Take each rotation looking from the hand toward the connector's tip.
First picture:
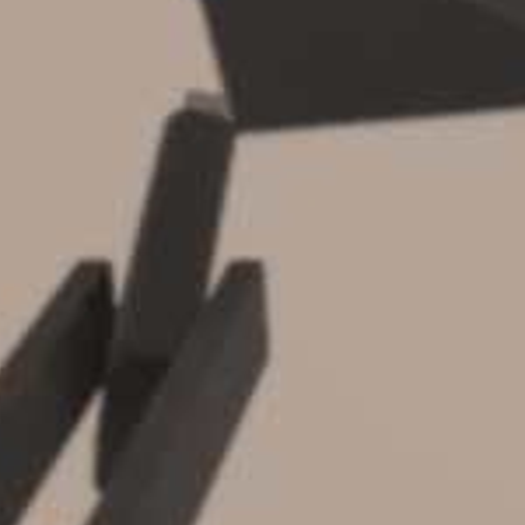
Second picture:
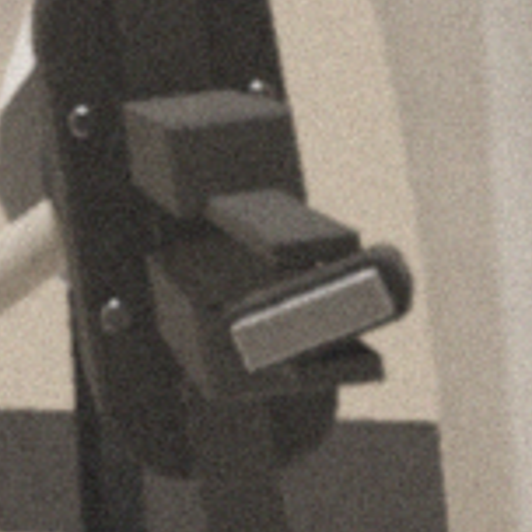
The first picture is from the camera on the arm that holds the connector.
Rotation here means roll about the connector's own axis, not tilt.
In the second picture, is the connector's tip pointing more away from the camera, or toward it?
Toward
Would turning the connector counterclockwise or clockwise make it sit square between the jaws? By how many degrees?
Counterclockwise, 15.9 deg
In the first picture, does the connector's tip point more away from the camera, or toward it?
Away
